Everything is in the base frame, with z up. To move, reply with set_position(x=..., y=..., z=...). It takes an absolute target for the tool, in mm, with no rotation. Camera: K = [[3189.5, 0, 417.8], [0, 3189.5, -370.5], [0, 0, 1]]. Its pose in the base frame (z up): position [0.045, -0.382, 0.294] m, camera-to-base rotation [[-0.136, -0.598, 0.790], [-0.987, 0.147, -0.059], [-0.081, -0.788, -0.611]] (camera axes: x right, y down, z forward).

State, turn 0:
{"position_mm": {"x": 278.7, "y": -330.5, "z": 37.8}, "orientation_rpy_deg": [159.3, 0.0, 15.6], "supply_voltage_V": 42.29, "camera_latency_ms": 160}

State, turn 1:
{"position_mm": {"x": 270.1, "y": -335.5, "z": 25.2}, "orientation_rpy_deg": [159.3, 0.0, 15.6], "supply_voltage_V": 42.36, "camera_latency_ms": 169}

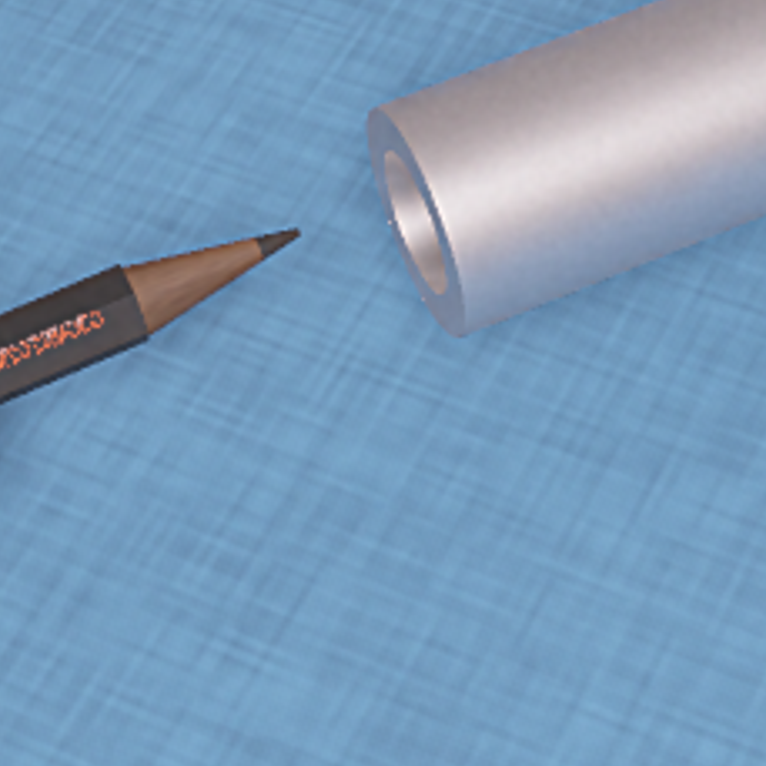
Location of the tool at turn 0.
{"x": 278.7, "y": -330.5, "z": 37.8}
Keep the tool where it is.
set_position(x=270.1, y=-335.5, z=25.2)
